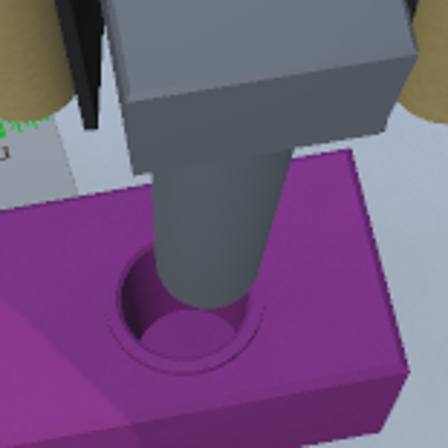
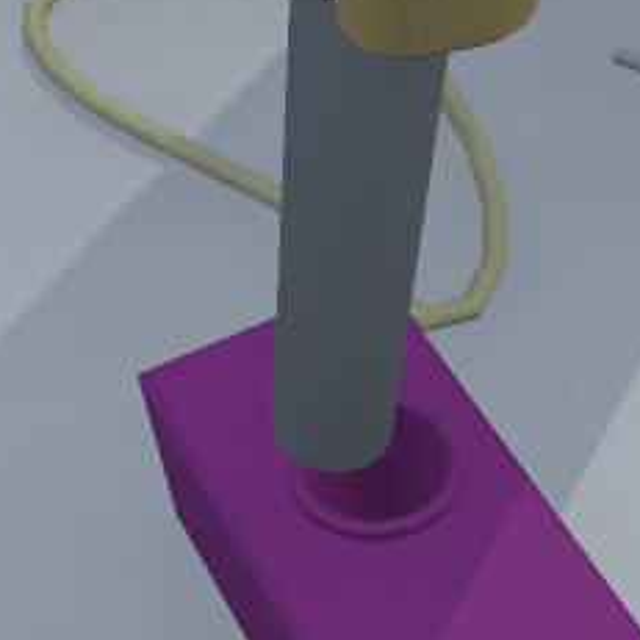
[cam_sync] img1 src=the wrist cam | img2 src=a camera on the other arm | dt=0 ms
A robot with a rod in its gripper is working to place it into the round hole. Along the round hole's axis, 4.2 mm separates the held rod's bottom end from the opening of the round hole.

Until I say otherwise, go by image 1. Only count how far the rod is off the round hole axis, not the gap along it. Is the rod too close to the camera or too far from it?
Too far

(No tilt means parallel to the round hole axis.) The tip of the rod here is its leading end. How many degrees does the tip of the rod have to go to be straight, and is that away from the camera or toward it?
8°, toward the camera

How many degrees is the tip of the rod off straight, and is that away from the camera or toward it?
8°, away from the camera

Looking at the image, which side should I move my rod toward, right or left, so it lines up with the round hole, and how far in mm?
Left, 4.2 mm

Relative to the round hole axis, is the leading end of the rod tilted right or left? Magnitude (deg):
2° left

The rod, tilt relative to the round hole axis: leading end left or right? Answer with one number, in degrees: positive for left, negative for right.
+2
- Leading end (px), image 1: (207, 257)
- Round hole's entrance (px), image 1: (184, 296)
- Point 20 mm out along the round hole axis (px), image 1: (179, 246)
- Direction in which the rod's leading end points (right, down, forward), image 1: [-0.02, 0.20, 0.98]
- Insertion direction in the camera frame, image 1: [0.02, 0.34, 0.94]
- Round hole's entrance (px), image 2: (375, 456)
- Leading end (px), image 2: (332, 425)
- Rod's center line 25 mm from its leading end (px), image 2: (345, 287)
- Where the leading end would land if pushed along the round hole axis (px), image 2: (334, 444)
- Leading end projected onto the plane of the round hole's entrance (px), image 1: (208, 268)

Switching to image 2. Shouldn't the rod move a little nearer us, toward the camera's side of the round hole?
Yes

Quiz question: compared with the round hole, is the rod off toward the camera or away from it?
Away from it
